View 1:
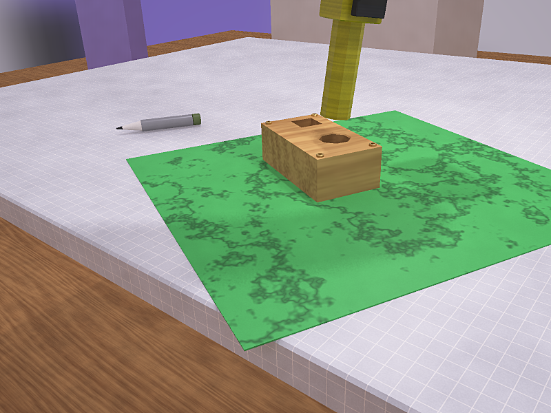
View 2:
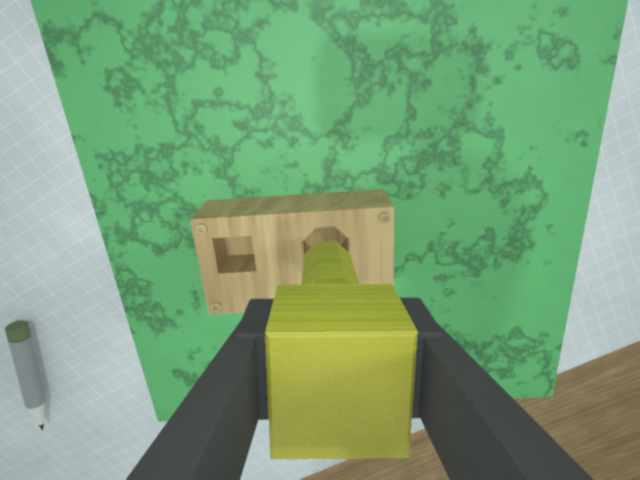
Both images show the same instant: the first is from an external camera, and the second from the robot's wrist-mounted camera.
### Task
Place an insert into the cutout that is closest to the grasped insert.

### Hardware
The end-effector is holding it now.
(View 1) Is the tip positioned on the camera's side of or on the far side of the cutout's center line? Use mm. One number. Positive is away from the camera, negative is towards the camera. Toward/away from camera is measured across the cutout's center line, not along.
0

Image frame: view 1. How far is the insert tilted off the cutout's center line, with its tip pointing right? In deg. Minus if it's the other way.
-7

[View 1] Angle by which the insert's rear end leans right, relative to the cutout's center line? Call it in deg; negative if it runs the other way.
7

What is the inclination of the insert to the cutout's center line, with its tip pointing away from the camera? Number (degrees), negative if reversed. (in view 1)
-4
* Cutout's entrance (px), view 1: [334, 137]
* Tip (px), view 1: [335, 116]
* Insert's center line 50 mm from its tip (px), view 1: [344, 56]
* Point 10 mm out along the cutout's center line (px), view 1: [334, 126]
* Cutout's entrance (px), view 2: [326, 249]
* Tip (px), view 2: [327, 263]
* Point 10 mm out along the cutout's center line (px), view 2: [326, 256]
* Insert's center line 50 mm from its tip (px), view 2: [330, 301]
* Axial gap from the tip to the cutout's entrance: 19 mm
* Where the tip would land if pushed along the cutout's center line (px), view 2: [326, 249]
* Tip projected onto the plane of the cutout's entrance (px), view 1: [334, 137]
